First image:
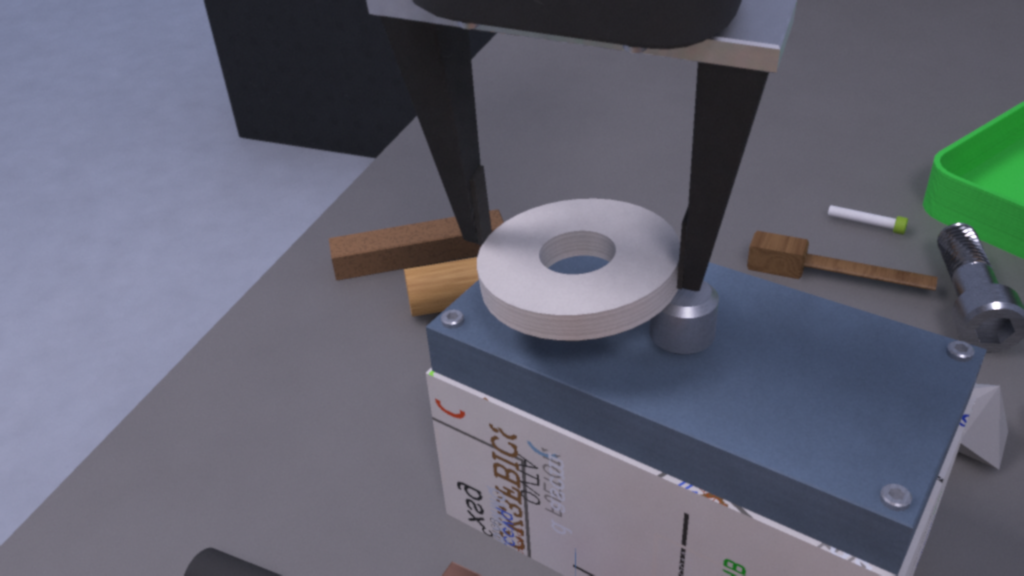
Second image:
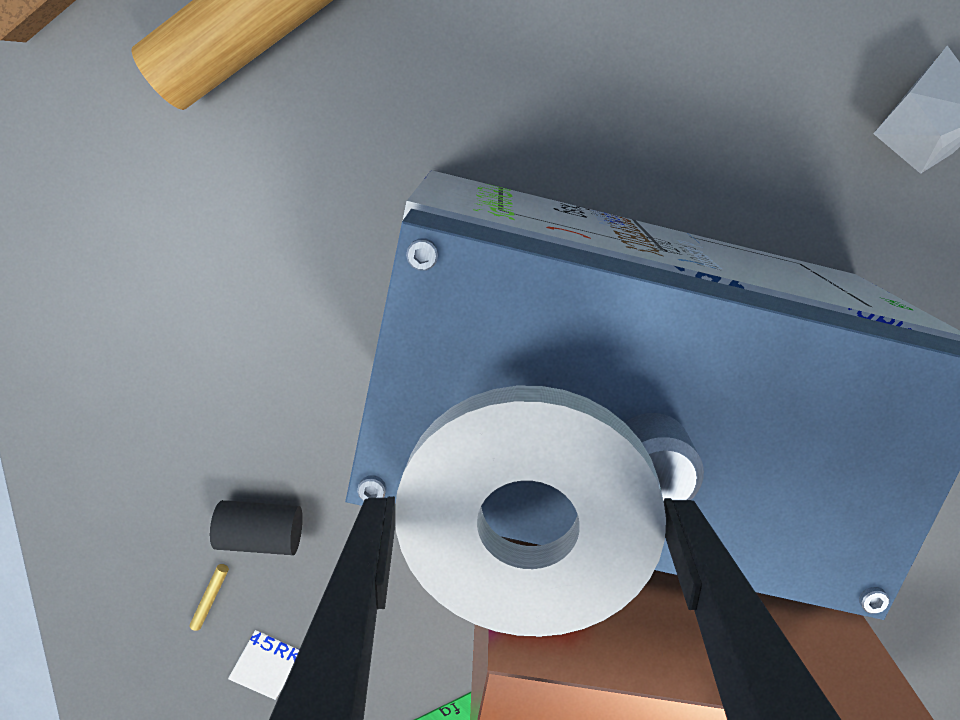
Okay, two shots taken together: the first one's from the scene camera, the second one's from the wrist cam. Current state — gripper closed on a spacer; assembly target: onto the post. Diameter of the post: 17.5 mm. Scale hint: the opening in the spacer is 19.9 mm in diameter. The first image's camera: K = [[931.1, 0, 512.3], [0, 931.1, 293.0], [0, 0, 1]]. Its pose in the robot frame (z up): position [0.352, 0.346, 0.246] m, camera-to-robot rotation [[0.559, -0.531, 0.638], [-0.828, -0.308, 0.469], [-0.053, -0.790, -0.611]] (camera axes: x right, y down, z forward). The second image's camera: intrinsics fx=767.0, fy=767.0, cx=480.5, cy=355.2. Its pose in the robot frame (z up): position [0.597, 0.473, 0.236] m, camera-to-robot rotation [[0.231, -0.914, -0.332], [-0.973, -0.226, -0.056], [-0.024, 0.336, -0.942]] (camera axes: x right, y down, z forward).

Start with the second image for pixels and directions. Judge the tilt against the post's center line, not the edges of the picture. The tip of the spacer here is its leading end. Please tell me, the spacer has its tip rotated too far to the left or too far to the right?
Too far to the right.
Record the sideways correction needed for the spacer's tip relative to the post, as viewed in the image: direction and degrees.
Left, 4°
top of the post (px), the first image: (685, 290)
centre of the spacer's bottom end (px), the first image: (579, 277)
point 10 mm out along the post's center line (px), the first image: (687, 259)
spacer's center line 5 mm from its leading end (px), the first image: (578, 261)
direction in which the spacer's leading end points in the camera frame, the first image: [0.12, 0.80, 0.59]
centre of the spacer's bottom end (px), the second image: (529, 504)
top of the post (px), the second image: (662, 480)
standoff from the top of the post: 0.002 m
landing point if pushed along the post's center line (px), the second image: (529, 499)
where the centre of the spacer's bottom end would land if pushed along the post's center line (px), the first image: (579, 283)
